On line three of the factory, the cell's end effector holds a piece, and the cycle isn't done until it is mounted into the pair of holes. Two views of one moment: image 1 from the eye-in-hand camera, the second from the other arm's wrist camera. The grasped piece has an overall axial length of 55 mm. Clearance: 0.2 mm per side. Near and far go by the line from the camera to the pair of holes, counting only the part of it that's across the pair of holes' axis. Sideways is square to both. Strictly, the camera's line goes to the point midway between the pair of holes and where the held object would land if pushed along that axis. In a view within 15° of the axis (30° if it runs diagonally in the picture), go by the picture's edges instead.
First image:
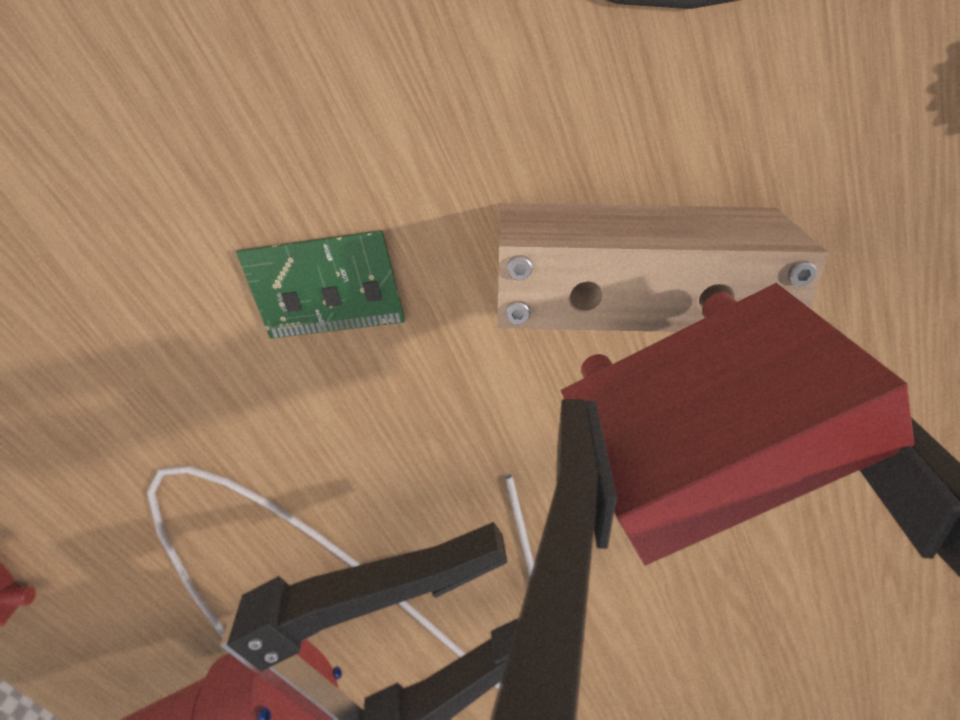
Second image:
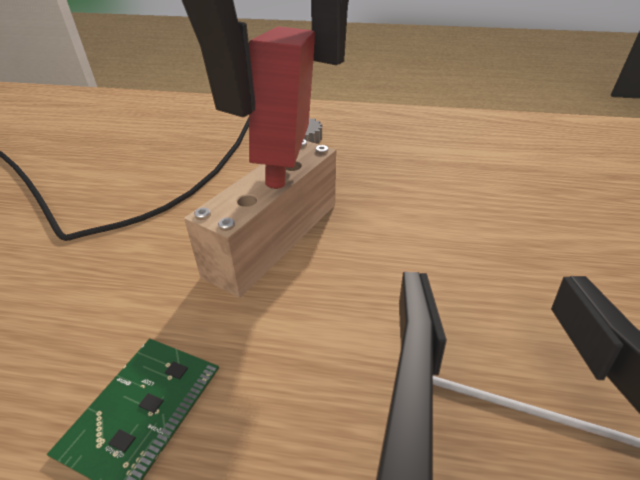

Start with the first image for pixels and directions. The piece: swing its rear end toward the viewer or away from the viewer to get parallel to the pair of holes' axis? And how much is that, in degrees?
5 degrees toward
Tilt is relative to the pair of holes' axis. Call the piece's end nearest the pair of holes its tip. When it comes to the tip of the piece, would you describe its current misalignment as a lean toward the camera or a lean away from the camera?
Toward
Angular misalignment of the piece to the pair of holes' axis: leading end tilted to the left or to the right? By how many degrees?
9 degrees left
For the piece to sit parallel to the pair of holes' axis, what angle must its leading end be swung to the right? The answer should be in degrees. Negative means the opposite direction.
9
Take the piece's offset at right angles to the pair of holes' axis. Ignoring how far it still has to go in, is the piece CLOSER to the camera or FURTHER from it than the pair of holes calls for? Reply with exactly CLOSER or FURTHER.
FURTHER
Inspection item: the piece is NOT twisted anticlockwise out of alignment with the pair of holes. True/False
False
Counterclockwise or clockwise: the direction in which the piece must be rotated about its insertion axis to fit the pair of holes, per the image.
clockwise
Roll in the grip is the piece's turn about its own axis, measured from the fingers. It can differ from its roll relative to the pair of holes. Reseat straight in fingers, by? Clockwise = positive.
+27°
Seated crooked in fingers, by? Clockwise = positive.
-27°
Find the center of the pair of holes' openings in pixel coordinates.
(651, 298)
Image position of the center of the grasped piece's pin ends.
(655, 336)
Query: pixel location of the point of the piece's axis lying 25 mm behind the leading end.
(697, 391)
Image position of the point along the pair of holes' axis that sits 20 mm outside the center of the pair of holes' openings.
(667, 336)
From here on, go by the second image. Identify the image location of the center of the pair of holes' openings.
(270, 182)
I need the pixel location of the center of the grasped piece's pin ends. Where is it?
(281, 169)
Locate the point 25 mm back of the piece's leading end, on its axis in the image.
(284, 113)
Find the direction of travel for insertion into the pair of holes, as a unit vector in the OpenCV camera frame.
[0.00, 0.76, 0.65]
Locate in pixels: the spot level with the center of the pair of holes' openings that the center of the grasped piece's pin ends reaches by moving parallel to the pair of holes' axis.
(282, 185)
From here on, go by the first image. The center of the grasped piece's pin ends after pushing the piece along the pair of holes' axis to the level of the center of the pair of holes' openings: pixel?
(648, 320)
